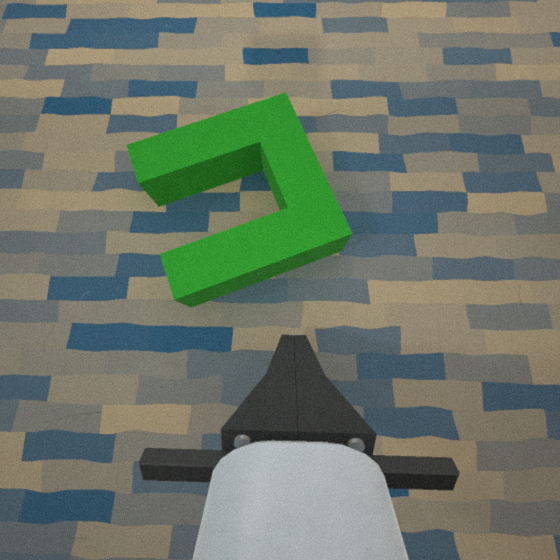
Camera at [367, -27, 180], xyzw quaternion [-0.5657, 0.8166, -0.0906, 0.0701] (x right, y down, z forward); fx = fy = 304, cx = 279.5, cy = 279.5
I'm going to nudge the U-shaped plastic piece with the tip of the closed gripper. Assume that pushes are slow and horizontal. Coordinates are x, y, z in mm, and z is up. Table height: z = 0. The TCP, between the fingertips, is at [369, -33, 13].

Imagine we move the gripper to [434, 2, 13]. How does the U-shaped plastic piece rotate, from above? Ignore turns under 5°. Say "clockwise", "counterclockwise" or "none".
clockwise
